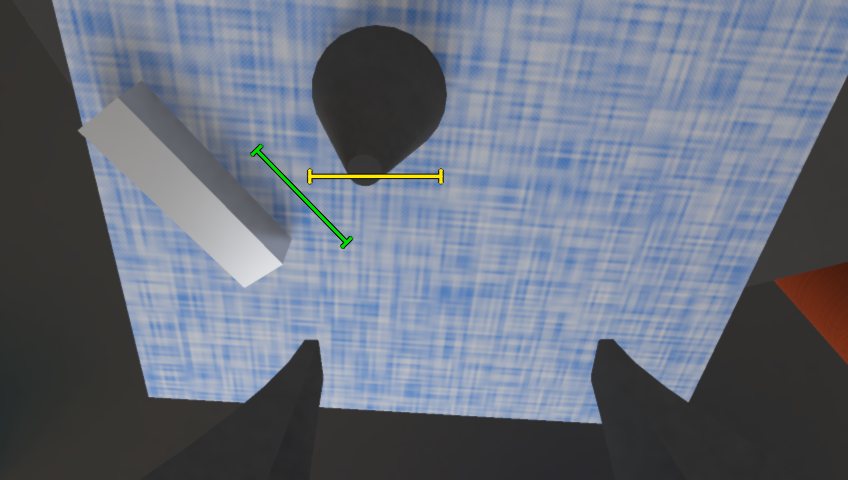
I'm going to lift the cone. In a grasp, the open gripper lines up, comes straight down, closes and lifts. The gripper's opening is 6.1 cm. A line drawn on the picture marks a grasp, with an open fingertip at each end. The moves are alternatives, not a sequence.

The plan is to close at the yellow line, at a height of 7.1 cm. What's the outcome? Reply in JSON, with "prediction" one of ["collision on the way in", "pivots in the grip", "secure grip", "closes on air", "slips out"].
{"prediction": "slips out"}

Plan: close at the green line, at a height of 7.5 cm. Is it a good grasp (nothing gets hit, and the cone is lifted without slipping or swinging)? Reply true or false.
false
